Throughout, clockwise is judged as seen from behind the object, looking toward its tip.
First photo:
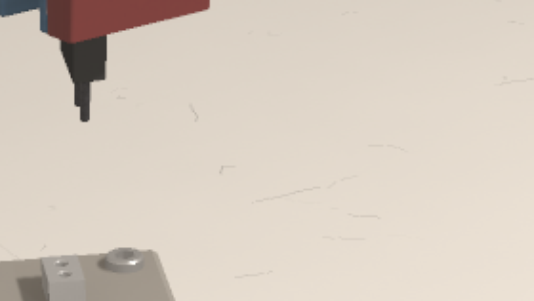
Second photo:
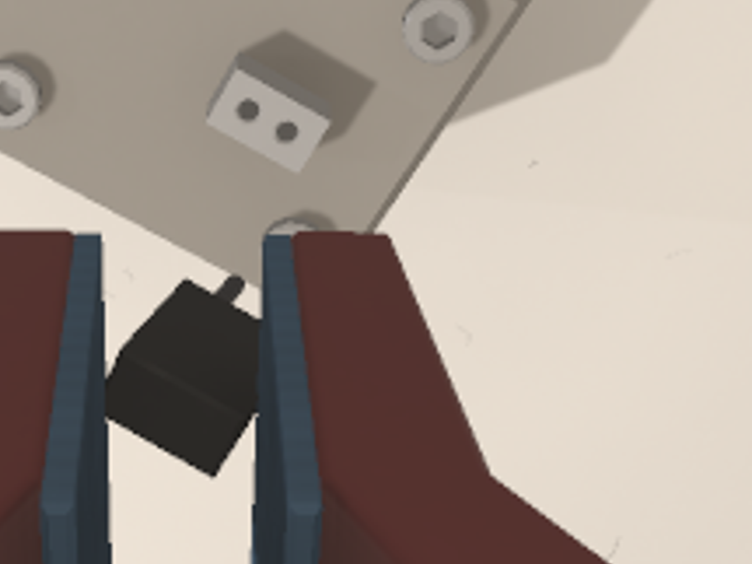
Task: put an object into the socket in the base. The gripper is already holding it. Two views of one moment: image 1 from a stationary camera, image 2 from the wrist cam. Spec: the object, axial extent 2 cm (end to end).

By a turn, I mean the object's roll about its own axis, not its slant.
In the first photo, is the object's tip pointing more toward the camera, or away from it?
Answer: Away
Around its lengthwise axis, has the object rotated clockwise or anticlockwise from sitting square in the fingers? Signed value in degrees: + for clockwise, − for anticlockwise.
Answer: 24
